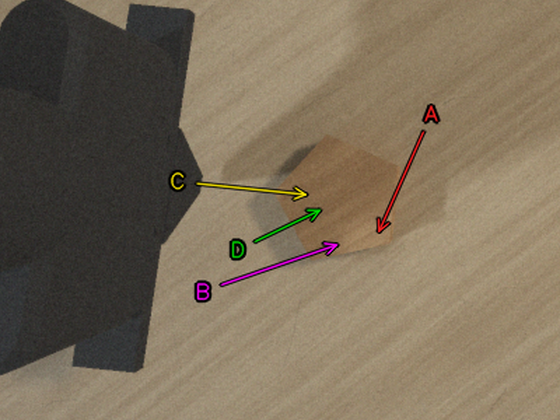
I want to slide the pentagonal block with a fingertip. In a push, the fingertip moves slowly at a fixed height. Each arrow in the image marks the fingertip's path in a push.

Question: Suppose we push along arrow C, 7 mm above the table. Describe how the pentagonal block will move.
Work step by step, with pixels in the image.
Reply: The push goes from (196, 183) to (305, 194).
In the image, it goes mostly right.
The center of mass is at (343, 198).
The push's line passes through the center of mass.
Pushing right, through the center of mass, slides it with almost no turn.
Answer: It slides along with almost no turn.
